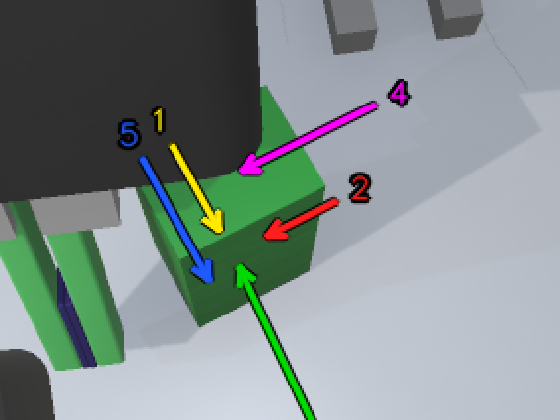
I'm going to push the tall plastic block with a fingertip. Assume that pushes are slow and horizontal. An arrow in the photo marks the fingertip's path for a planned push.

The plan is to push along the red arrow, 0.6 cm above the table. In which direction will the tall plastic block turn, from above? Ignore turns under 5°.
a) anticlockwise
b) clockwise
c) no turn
c
